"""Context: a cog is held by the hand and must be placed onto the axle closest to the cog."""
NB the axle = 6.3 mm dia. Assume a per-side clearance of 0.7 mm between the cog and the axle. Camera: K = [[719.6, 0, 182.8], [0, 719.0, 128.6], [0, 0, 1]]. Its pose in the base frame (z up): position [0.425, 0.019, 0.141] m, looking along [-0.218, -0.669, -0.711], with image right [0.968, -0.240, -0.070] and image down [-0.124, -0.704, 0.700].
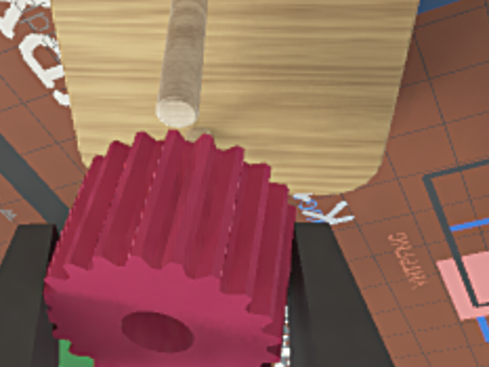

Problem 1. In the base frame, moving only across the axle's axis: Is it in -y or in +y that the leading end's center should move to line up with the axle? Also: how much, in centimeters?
-y, 0.4 cm
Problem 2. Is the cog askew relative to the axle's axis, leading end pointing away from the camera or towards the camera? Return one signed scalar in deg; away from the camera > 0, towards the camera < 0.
0
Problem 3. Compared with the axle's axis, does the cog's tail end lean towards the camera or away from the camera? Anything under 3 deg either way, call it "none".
none
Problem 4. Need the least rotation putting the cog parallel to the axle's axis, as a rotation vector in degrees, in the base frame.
[2, 7, 0]
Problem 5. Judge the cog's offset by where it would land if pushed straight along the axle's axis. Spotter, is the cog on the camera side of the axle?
Yes
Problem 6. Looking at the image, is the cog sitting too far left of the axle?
No
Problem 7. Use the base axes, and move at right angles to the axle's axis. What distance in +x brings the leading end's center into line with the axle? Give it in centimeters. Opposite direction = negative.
-0.4
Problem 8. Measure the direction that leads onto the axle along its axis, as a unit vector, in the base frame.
[0.00, 0.00, -1.00]
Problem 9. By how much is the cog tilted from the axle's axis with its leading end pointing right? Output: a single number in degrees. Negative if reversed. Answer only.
+7
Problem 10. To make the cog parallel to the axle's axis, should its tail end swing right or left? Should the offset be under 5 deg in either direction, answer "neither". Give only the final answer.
Right
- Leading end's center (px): x=188, y=207
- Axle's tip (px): x=177, y=114
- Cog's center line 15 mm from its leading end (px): x=161, y=316
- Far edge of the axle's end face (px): x=176, y=127
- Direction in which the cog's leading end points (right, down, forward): [0.19, -0.68, 0.71]
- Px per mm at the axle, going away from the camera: 5.0
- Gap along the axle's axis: 2.1 cm
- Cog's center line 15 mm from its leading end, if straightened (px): x=178, y=319
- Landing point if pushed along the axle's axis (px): x=198, y=91
